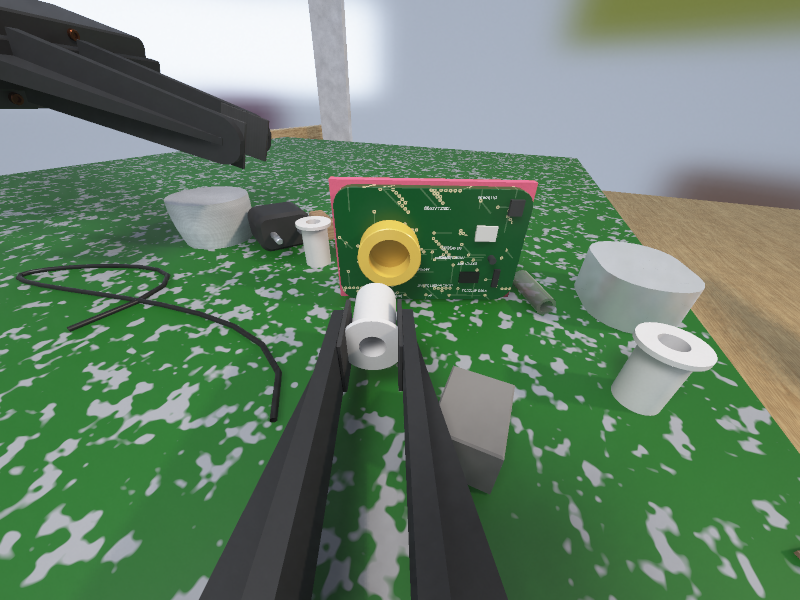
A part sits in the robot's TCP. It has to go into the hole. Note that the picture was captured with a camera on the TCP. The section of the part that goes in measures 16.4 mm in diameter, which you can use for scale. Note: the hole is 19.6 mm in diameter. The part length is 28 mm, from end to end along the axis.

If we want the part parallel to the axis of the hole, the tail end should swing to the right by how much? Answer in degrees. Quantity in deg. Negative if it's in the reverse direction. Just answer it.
0
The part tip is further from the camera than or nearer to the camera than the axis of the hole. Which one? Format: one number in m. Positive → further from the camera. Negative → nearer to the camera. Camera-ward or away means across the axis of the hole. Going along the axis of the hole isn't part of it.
+0.007
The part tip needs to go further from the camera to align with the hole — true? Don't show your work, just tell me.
No
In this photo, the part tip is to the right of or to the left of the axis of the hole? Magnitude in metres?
0.005 m left
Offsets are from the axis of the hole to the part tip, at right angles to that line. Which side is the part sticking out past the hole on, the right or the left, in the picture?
left
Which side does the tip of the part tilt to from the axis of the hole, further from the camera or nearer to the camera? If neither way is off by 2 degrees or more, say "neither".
neither
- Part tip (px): (376, 299)
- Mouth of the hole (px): (389, 259)
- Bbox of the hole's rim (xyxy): [368, 239, 410, 277]
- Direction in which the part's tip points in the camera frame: [-0.03, -0.56, 0.83]
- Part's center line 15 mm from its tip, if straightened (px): (374, 322)
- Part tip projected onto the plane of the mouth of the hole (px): (378, 272)
